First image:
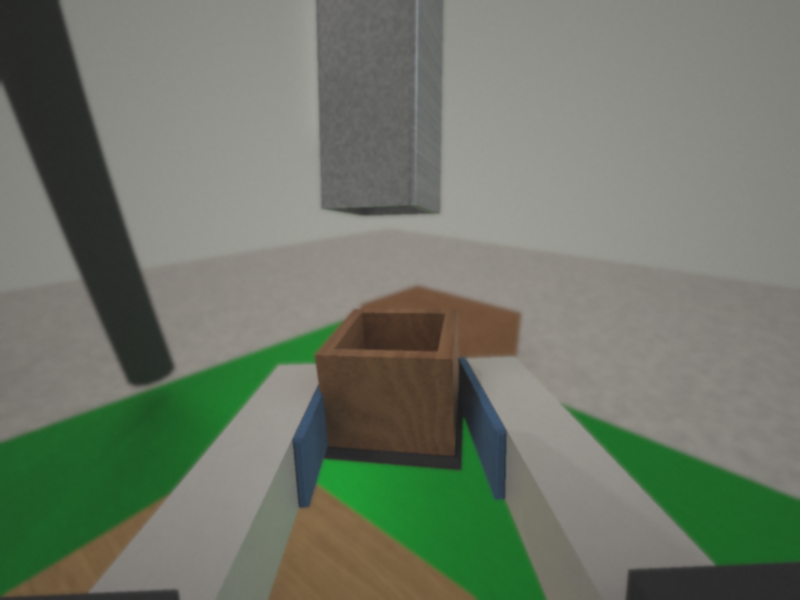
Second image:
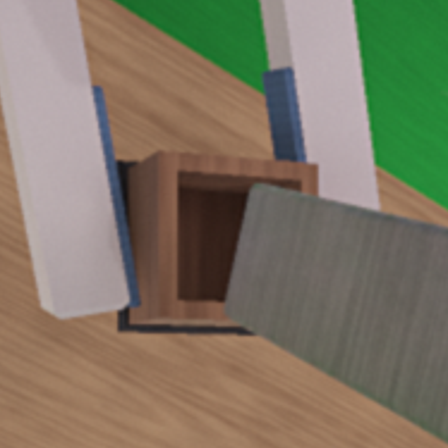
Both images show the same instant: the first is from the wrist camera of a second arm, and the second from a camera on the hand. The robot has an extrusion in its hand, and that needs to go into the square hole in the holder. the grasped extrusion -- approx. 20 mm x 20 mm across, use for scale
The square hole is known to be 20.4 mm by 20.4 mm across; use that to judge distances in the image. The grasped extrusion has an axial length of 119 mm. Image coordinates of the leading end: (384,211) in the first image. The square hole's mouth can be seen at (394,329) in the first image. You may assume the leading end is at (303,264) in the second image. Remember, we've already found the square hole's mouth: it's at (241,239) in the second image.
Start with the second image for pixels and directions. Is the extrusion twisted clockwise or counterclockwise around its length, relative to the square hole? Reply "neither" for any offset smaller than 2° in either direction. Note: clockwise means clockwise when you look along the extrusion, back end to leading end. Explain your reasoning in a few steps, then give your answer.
Across its leading end, its midline runs from (287,331) to (318,197)
Matched to the square hole, that would run from (298,332) to (307,195)
So it's rolled about 10° clockwise
So: clockwise
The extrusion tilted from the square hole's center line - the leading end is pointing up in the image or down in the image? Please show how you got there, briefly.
Leading end at (303,264)
30 mm back along its center line: (375,292)
If it were straight, that would be at (382,246)
The difference has a component of 41.8 px down in the image
At about 7.92 px/mm, that's 41.8 / 7.92 = 5.3 mm
Its back end leans asin(5.3 / 30) = 10° that way, so its leading end points up in the image
So: up
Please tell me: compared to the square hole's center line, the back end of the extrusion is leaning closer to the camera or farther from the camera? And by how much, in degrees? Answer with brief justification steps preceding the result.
Leading end at (303,264)
30 mm back along its center line: (375,292)
If it were straight, that would be at (382,246)
The difference has a component of 17.2 px closer to the camera
At about 7.28 px/mm, that's 17.2 / 7.28 = 2.4 mm
Its back end leans asin(2.4 / 30) = 5° that way, so its leading end points farther from the camera
So: 5° closer
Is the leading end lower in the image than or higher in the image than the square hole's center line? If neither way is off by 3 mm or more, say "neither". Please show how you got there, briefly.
Leading end at (303,264), square hole at (241,239)
Gap along the axis ≈ 24.5 mm
Pushed straight in, it lands at (251,276)
Its miss has a component of 38.6 px down in the image
Scale that way ≈ 6.3 px/mm
Offset = 38.6 / 6.3 = 6.1 mm
So: lower
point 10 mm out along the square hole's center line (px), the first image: (391,285)
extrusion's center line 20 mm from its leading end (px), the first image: (384,111)
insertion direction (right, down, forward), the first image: [0.06, 0.95, 0.31]
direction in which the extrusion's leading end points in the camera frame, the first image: [0.00, 0.99, 0.13]
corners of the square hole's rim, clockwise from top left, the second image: (177,170), (302,180), (302,305), (177,300)
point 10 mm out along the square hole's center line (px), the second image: (260,233)
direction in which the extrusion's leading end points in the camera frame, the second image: [-0.44, -0.22, 0.87]
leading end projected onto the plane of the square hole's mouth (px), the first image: (391,319)
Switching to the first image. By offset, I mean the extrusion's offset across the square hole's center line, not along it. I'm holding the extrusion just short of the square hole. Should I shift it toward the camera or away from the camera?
I should shift it toward the camera.
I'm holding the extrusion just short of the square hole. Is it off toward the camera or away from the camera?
It's off away from the camera.
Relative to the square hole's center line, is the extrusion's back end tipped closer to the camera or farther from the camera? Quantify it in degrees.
10° farther
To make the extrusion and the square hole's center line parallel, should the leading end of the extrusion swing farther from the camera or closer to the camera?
farther
